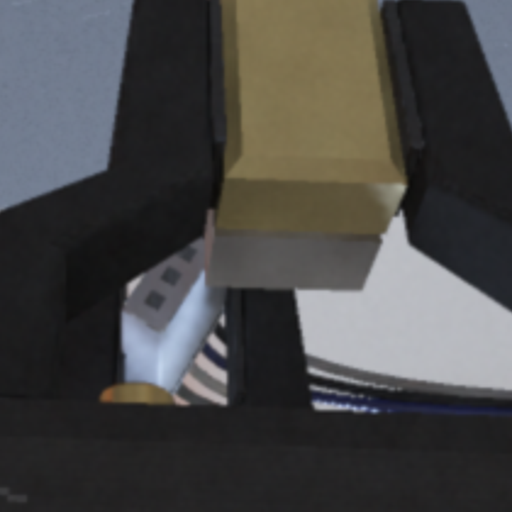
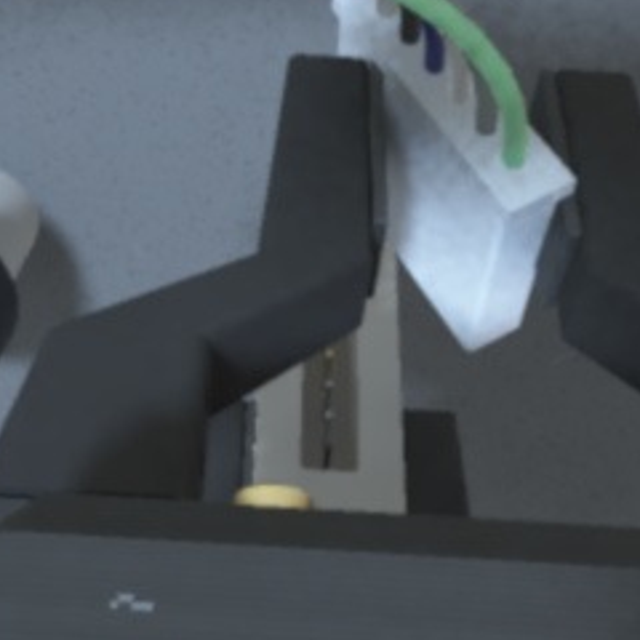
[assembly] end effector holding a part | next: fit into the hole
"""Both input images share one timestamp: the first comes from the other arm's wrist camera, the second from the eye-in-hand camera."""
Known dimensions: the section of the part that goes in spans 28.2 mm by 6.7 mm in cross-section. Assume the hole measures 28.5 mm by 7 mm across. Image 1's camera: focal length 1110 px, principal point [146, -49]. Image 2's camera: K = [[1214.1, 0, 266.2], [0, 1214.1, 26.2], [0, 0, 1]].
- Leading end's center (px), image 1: [194, 241]
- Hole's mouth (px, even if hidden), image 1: [273, 138]
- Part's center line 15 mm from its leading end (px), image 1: [190, 293]
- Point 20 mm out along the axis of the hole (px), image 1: [255, 218]
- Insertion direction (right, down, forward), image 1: [0.04, -0.67, -0.74]
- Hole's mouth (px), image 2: [330, 362]
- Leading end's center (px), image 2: [419, 237]
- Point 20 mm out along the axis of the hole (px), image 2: [343, 270]
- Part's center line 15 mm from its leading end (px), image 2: [433, 155]
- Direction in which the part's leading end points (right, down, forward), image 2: [0.00, 0.68, 0.73]
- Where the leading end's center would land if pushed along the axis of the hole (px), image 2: [391, 365]
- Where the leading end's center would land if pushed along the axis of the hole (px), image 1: [210, 136]

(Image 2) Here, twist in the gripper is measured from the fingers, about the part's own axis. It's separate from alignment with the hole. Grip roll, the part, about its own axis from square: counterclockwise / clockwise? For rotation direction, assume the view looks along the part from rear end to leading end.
Counterclockwise

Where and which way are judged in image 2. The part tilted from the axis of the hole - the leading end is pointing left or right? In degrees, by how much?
1° right

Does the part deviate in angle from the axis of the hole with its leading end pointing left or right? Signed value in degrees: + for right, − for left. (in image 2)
1

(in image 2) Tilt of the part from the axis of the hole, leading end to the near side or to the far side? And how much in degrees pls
3° to the far side

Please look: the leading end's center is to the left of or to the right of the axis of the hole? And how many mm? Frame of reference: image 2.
7.6 mm right

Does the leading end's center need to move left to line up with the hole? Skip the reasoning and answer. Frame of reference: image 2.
Yes

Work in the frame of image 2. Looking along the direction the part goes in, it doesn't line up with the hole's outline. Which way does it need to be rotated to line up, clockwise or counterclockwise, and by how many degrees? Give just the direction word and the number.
clockwise 31
